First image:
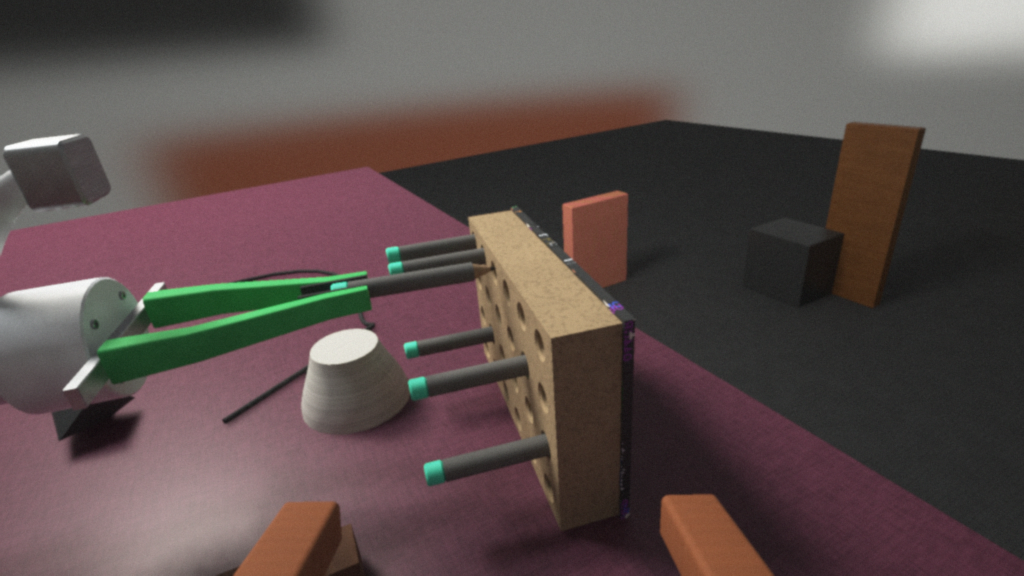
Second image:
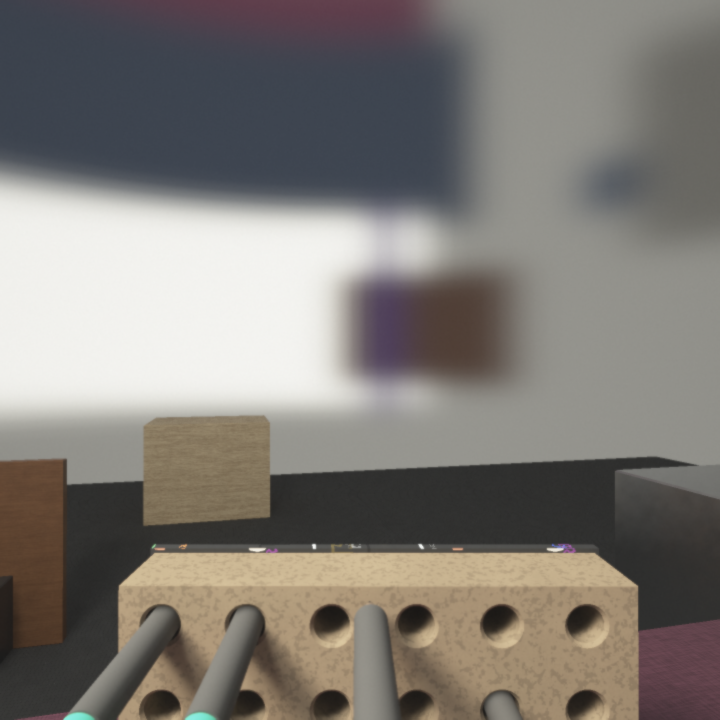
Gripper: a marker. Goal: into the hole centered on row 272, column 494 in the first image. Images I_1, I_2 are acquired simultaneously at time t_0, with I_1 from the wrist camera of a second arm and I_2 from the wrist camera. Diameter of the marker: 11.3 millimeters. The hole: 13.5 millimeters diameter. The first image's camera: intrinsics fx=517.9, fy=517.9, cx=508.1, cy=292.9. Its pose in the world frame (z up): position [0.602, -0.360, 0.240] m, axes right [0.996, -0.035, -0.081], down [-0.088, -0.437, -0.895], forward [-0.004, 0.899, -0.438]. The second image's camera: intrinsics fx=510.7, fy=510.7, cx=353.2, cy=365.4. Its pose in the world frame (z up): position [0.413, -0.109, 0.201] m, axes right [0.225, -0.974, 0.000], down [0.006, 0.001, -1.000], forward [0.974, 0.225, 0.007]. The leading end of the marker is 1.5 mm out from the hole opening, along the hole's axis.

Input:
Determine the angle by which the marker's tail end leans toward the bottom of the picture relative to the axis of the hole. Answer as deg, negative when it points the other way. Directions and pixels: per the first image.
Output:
-1

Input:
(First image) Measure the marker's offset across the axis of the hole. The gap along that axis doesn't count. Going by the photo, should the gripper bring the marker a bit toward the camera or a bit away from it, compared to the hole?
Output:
A bit away from the camera, 16 mm.

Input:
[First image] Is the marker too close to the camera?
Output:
Yes.

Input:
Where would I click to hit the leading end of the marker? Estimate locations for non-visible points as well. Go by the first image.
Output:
(495, 268)

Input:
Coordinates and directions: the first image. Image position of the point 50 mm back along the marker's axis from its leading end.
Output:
(412, 281)

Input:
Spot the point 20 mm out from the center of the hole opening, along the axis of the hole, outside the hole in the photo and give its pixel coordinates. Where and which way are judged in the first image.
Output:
(463, 278)

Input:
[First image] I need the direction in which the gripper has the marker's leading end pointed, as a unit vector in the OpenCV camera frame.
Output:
[0.96, -0.17, 0.20]

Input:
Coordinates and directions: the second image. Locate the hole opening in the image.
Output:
(331, 626)

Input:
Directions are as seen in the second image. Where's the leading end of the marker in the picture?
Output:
(369, 602)

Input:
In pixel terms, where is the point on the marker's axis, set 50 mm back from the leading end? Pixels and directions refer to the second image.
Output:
(375, 686)

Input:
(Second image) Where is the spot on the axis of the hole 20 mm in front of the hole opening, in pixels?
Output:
(328, 657)

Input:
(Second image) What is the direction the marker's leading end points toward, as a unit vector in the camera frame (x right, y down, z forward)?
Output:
[0.00, 0.02, 1.00]

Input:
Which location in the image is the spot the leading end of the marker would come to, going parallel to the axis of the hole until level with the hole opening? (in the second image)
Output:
(369, 600)

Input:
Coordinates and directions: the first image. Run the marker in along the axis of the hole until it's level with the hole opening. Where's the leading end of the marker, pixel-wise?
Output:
(498, 267)

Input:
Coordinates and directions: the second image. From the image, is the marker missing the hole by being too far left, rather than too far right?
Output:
No

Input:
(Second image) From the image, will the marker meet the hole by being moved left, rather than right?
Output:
Yes

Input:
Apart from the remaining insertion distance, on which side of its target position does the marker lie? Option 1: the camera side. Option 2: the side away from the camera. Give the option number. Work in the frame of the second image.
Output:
1

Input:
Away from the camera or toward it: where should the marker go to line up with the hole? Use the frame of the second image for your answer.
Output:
Away from it
